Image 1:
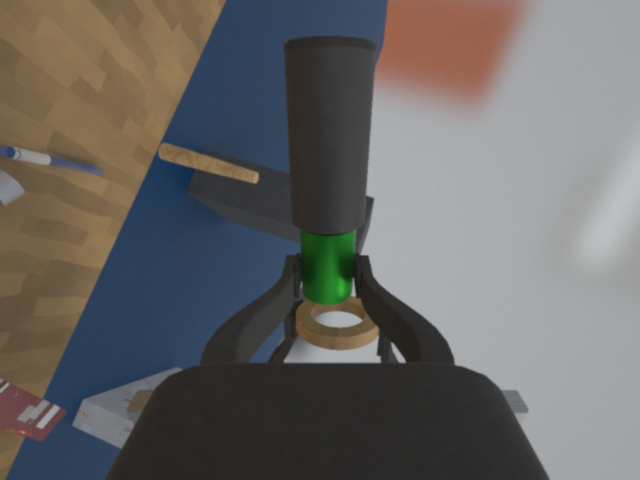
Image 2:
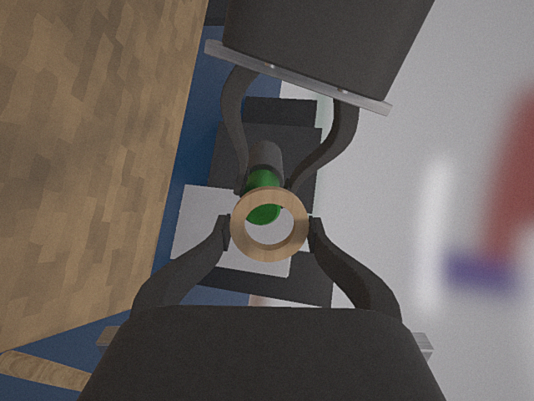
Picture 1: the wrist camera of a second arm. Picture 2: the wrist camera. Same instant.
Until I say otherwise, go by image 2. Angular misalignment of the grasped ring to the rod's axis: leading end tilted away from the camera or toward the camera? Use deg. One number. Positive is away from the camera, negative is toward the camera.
10
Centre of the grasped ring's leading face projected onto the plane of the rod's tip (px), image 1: (338, 293)
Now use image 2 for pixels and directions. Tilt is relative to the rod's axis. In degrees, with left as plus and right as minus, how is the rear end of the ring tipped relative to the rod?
-2°
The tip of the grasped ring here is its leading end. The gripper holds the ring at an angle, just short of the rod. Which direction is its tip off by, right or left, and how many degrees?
Left, 2 degrees
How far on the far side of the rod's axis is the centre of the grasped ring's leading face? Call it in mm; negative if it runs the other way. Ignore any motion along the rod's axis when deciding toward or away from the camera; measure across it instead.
0.8
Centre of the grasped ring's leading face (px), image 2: (269, 222)
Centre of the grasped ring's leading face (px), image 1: (338, 312)
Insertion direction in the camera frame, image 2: [0.00, -0.48, 0.88]
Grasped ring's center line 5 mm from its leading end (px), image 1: (337, 321)
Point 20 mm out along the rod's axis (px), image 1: (326, 323)
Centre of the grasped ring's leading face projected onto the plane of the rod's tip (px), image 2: (269, 211)
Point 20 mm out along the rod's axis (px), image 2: (258, 228)
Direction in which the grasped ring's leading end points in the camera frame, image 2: [-0.05, -0.33, 0.94]
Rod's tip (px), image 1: (327, 292)
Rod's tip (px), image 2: (260, 210)
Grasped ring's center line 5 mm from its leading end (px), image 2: (269, 226)
